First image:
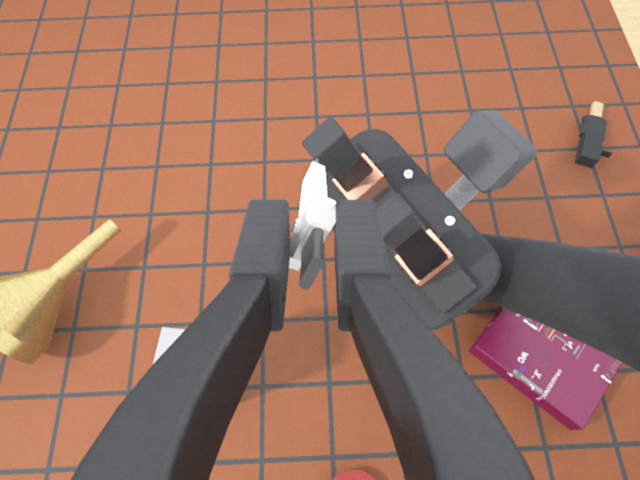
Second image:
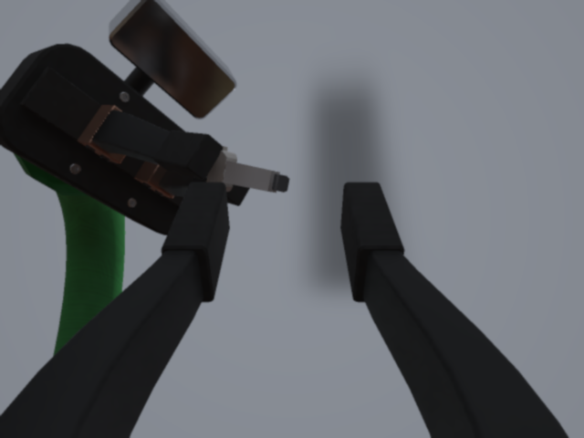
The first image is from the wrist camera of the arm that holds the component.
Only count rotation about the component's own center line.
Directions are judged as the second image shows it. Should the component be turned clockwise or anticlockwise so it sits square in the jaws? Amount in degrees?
clockwise, 24°
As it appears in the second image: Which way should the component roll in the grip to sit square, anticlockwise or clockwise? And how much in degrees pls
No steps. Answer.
clockwise, 24°
